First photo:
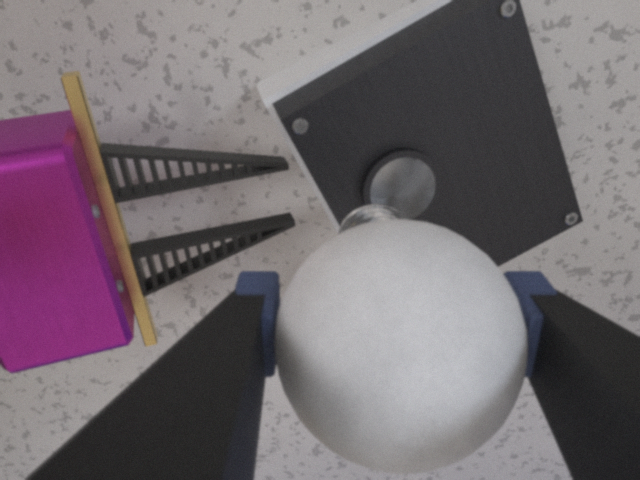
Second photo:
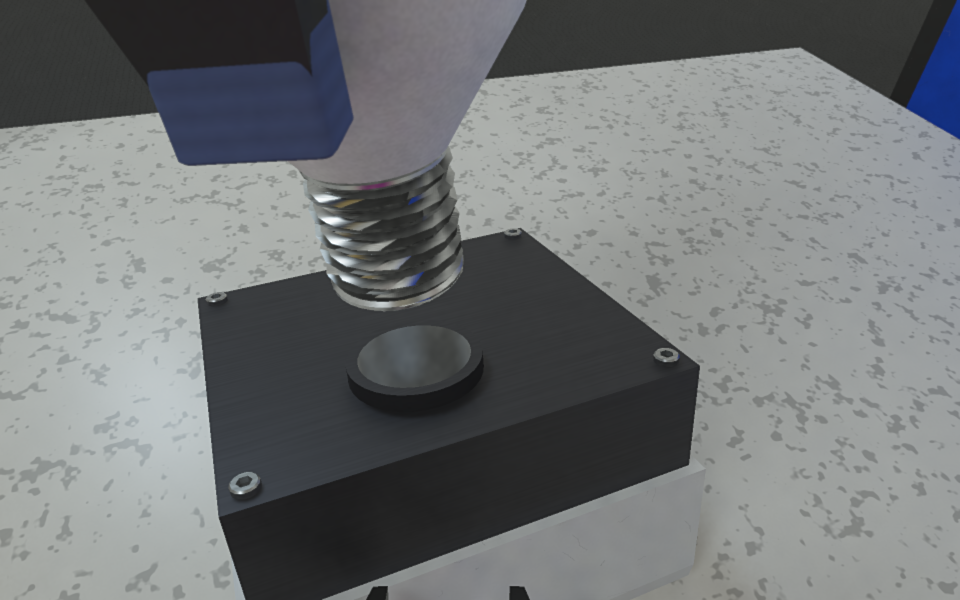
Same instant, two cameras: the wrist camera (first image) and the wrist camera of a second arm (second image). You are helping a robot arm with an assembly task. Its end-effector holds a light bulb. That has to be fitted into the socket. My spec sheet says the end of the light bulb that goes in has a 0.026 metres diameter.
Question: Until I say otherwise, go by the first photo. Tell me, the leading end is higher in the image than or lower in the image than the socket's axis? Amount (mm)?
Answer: Lower, 3.8 mm
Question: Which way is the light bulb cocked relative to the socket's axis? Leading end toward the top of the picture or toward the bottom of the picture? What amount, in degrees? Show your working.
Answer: Leading end at (373, 237)
50 mm back along its center line: (391, 317)
If it were straight, that would be at (425, 318)
The difference has a component of 2.7 px toward the top of the picture
At about 3.24 px/mm, that's 2.7 / 3.24 = 0.8 mm
Its back end leans asin(0.8 / 50) = 1° that way, so its leading end points toward the bottom of the picture
=> Down, 1 degree
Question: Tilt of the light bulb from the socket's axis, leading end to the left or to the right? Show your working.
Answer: Leading end at (373, 237)
50 mm back along its center line: (391, 317)
If it were straight, that would be at (425, 318)
The difference has a component of 32.9 px to the left
At about 3.72 px/mm, that's 32.9 / 3.72 = 8.8 mm
Its back end leans asin(8.8 / 50) = 10° that way, so its leading end points to the right
=> Right
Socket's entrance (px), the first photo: (403, 190)
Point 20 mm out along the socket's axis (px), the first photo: (420, 209)
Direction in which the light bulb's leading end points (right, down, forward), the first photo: [0.00, -0.42, 0.91]
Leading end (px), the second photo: (398, 271)
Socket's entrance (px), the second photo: (414, 354)
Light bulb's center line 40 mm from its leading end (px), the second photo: (355, 60)
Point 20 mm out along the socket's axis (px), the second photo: (405, 279)
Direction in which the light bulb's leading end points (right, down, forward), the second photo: [0.09, 0.78, 0.62]
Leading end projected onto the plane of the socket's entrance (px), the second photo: (415, 407)
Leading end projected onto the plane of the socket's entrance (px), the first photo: (352, 202)
